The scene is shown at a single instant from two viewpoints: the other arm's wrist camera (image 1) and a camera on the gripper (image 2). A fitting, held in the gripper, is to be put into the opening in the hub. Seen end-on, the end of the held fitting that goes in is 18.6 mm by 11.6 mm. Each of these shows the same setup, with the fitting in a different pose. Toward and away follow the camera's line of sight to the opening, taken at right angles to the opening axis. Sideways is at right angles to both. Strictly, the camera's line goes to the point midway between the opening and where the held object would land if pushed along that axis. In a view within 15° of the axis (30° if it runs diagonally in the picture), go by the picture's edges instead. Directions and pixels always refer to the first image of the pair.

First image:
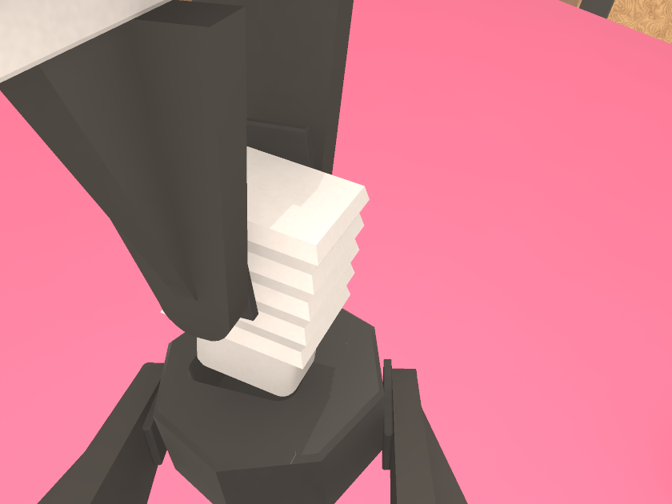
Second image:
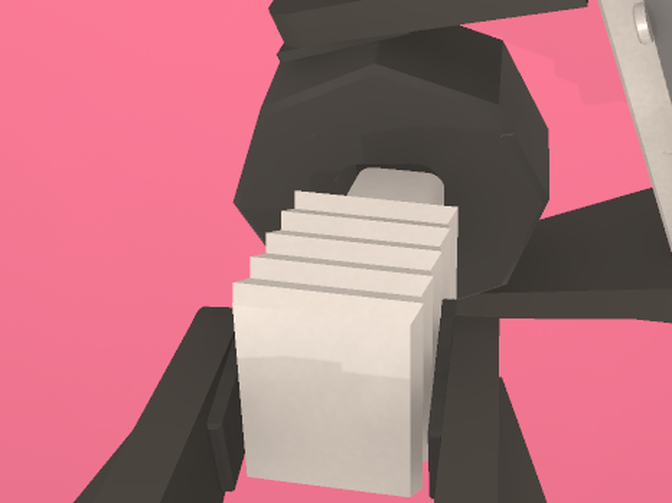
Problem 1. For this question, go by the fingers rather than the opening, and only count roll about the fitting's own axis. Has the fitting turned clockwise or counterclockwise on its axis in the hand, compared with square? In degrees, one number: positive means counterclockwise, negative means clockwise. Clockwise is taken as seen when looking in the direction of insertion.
0
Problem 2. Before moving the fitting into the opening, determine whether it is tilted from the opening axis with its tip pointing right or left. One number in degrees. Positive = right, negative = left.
-11
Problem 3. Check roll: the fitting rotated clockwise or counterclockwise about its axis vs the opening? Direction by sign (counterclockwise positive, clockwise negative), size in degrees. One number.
-3
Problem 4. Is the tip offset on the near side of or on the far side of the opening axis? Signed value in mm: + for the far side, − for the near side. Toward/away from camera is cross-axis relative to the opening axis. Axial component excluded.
-3
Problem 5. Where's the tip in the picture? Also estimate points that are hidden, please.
[256, 359]
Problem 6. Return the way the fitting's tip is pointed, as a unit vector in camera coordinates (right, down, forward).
[-0.18, 0.78, 0.60]

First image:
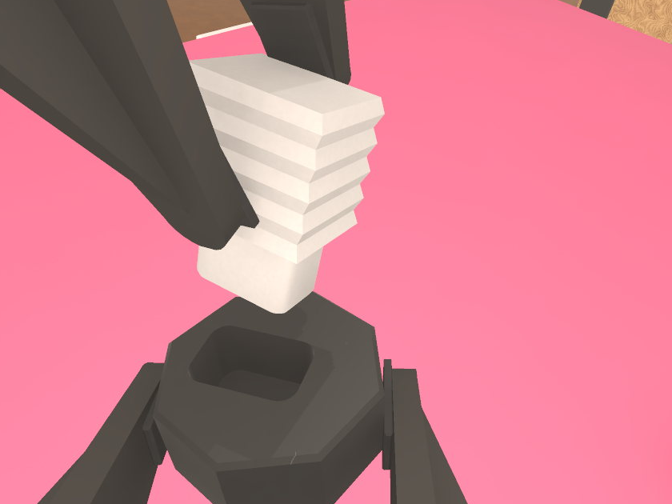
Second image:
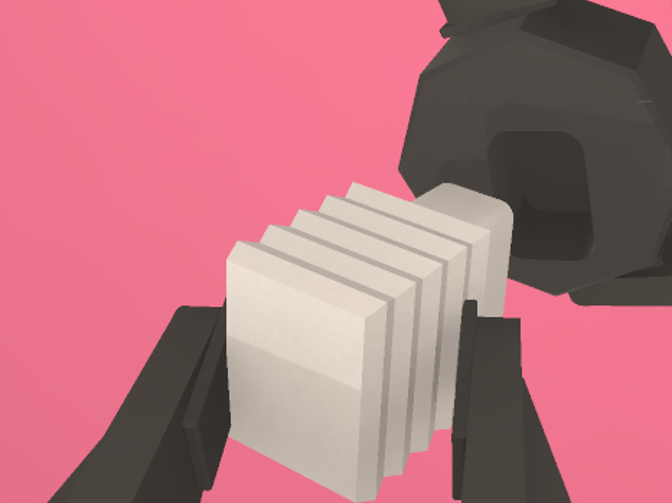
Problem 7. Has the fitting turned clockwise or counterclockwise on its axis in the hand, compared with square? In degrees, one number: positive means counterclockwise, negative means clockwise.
-4
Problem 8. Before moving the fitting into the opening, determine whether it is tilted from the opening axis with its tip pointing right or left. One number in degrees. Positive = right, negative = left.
-16
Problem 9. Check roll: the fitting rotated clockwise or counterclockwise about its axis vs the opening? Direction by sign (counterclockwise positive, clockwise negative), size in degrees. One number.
-11
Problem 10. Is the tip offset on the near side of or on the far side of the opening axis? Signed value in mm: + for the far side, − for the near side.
+5
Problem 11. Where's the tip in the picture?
[255, 281]
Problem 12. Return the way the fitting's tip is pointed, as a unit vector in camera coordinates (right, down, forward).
[-0.24, 0.84, 0.48]

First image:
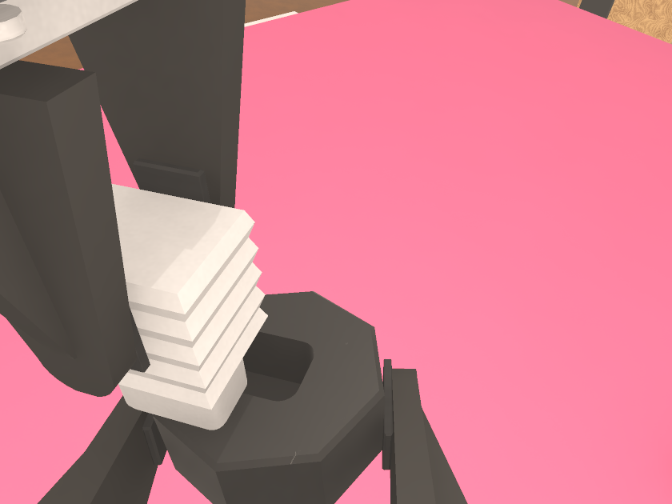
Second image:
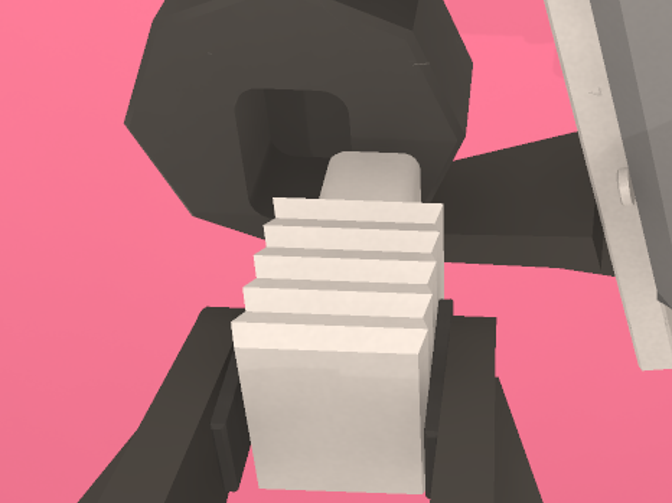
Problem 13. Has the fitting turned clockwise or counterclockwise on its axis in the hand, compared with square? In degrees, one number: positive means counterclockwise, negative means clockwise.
0
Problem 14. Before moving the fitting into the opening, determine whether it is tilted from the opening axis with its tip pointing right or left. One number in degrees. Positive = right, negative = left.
-1
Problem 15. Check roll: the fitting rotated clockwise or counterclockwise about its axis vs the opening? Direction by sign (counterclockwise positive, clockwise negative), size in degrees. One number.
0
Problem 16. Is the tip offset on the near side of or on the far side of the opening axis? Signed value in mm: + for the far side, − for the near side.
-3
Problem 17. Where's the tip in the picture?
[188, 393]
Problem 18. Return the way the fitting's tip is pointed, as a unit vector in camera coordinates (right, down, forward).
[-0.03, 0.76, 0.65]

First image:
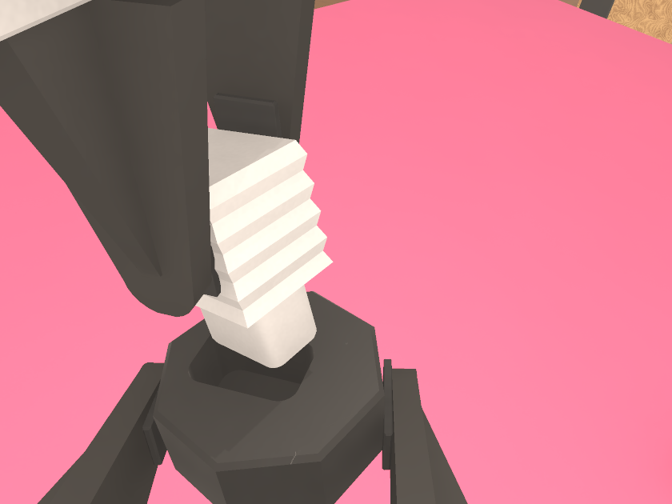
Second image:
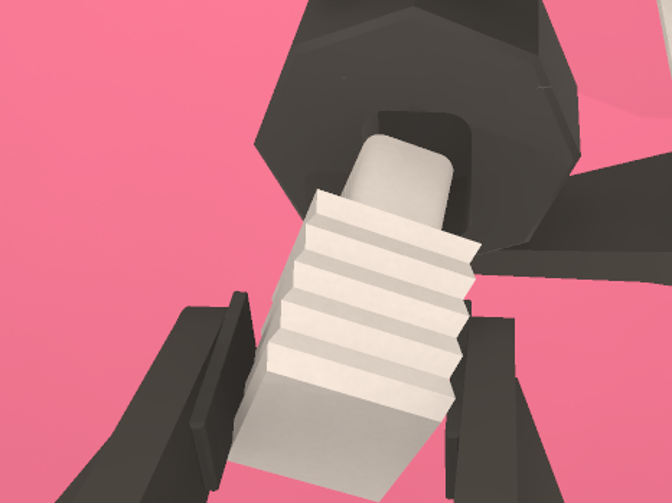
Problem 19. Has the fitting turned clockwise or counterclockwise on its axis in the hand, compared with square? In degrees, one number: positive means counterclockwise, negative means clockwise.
-20
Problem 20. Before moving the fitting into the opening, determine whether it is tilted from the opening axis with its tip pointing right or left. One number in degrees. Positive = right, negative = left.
+7
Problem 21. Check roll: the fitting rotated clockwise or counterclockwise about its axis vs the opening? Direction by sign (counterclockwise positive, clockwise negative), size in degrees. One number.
-21
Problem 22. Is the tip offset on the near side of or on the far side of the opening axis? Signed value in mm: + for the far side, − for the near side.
+1
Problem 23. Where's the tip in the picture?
[264, 336]
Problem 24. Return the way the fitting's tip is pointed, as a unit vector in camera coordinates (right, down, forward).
[0.16, 0.83, 0.53]

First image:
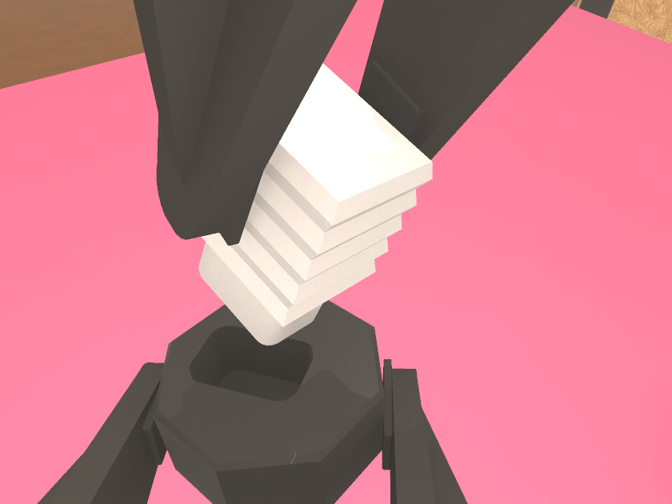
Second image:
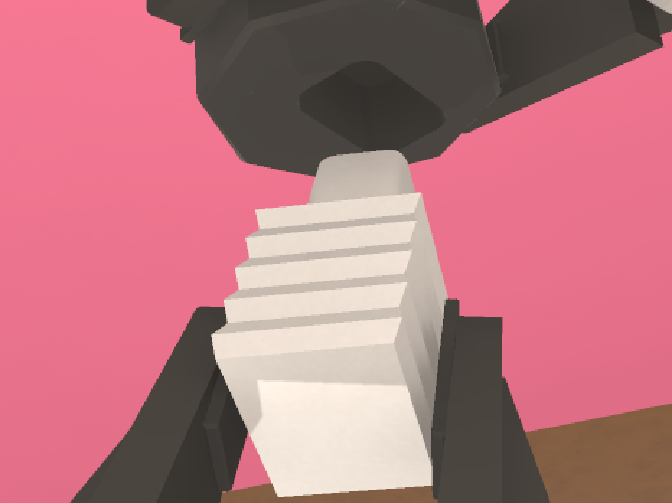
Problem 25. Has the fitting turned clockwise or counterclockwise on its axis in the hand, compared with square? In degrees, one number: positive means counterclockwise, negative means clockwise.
+10
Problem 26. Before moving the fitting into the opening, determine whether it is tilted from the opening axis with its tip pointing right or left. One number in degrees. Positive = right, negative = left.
-20
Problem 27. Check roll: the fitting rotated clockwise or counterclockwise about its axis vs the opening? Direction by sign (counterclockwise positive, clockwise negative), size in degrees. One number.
-25
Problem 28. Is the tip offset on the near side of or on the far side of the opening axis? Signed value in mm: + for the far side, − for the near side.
-2
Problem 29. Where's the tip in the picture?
[256, 295]
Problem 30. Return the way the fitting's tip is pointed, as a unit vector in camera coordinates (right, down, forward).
[-0.39, 0.63, 0.67]
